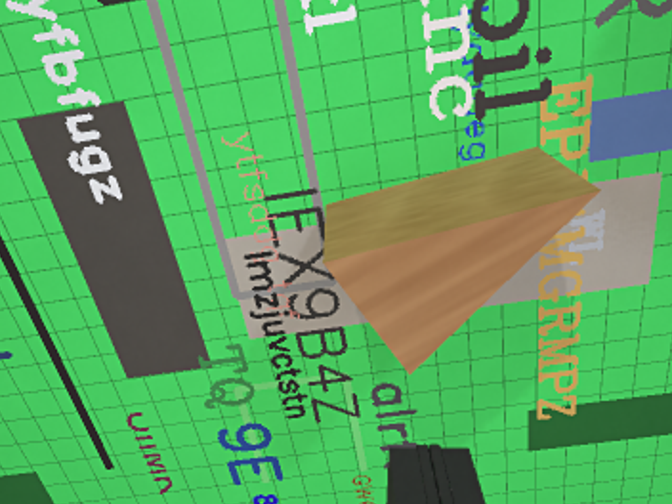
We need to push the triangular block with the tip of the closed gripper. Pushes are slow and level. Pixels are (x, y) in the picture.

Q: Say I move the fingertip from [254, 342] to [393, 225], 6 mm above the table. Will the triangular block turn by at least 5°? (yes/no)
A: yes
